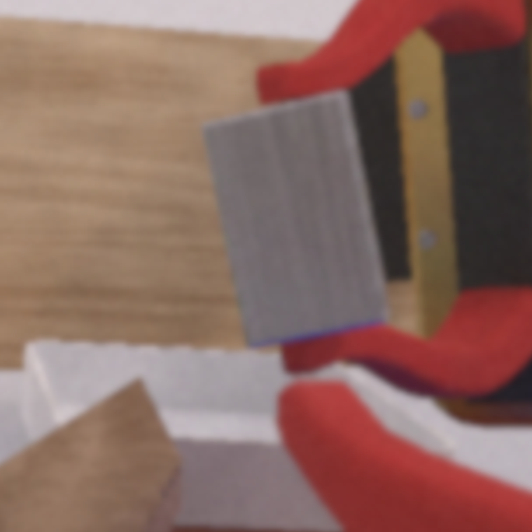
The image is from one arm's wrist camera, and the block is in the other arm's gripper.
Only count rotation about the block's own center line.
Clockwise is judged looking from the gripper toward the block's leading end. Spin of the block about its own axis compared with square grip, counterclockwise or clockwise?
clockwise

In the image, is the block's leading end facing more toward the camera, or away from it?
toward
